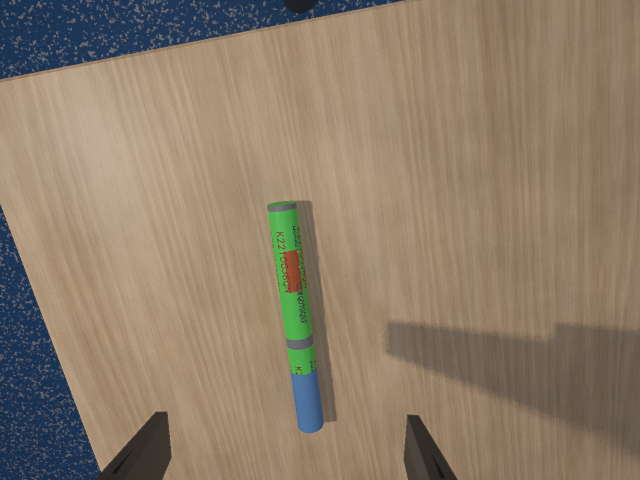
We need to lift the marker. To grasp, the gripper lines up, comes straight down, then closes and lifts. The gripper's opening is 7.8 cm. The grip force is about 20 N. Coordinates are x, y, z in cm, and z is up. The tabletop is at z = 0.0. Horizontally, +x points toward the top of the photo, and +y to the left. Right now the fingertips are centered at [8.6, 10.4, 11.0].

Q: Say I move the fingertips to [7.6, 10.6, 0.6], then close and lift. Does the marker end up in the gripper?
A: Yes.

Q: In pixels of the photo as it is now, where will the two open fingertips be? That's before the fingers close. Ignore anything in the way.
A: [232, 321] and [364, 323]
